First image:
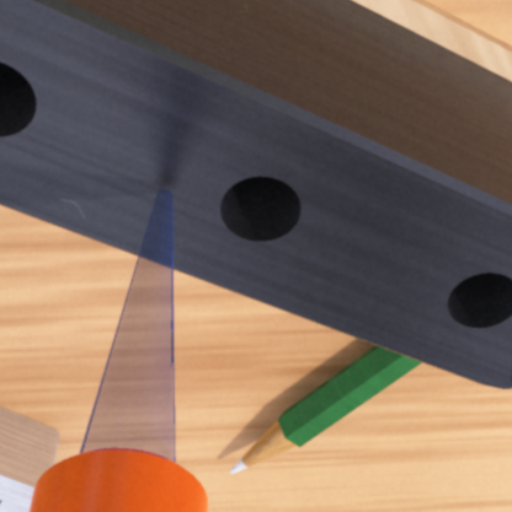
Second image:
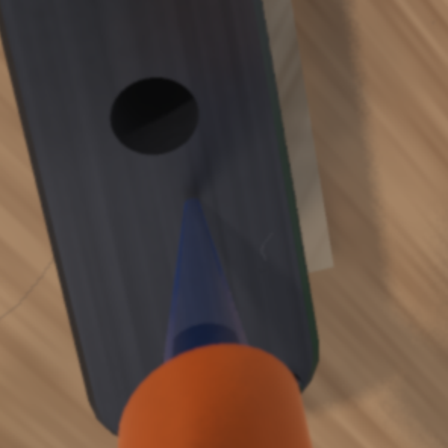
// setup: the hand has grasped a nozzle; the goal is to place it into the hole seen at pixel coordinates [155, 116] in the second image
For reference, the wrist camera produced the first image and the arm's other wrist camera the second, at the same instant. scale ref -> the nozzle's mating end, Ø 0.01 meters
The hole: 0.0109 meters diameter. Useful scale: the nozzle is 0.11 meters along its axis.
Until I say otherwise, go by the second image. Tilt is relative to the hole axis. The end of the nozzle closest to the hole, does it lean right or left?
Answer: It leans left.
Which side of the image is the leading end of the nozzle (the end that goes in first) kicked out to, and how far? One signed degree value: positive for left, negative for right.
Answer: 3°
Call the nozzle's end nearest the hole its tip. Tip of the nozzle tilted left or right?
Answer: Left
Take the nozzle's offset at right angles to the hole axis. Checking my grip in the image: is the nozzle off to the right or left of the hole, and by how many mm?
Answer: Right, 5.5 mm
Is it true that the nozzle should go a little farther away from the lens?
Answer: No
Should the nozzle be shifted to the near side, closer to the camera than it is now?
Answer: Yes
